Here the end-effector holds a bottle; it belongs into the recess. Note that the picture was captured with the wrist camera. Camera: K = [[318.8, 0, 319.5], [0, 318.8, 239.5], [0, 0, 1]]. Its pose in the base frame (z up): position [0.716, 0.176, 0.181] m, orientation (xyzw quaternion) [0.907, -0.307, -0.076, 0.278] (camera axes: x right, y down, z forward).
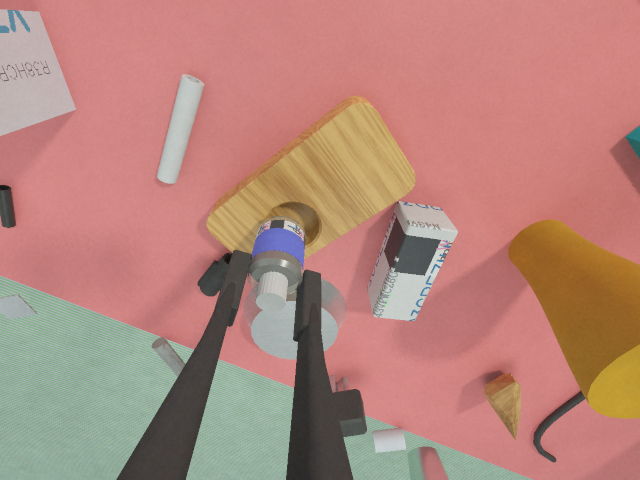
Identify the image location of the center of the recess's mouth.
(293, 227)
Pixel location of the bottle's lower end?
(282, 233)
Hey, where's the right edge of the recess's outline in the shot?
(319, 230)
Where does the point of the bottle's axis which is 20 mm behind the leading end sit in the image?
(277, 259)
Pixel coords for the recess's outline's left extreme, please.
(266, 224)
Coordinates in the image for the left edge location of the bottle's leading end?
(262, 230)
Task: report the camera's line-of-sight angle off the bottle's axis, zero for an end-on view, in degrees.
39.7
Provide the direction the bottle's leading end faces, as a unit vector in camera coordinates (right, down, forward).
[0.01, -0.65, 0.76]
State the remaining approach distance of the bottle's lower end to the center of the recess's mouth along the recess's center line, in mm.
4.3 mm
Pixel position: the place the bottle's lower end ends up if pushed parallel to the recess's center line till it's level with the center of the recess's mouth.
(282, 228)
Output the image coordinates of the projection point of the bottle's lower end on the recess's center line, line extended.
(292, 231)
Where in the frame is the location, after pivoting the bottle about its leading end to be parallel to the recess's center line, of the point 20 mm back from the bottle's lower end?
(279, 255)
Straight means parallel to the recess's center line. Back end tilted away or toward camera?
away
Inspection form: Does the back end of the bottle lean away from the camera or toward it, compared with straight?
The back end leans 7.2° away from the camera.
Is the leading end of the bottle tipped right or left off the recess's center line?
Right
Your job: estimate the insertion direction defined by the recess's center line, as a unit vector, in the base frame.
[0.00, 0.00, -1.00]
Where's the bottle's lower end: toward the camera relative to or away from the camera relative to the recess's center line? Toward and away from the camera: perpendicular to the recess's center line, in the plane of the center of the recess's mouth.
Away
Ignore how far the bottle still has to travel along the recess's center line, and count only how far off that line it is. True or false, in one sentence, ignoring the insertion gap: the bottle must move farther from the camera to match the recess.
False, it must not move farther from the camera.
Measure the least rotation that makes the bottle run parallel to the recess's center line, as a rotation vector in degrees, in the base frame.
[-4, 6, 0]
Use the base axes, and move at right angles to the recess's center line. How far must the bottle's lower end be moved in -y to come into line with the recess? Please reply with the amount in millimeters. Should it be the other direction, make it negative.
2.9
